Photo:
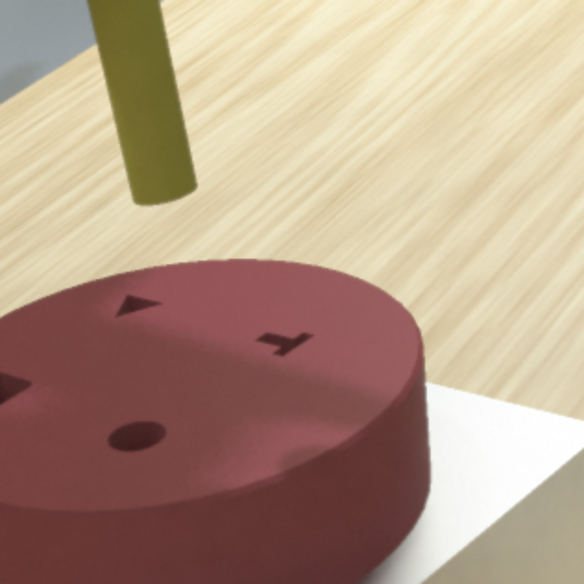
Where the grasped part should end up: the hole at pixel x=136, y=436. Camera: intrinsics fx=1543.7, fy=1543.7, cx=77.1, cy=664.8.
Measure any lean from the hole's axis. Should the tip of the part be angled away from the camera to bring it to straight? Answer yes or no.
yes
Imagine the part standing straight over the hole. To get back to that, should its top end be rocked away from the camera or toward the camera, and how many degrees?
Toward the camera, 4 degrees.
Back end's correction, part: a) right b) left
a
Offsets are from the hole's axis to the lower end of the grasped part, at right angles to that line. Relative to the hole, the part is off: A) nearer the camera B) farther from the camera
A
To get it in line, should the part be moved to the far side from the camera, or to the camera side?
To the far side from the camera, 8 mm.
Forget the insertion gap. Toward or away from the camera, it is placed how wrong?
Too much toward the camera
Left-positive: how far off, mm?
-11 mm
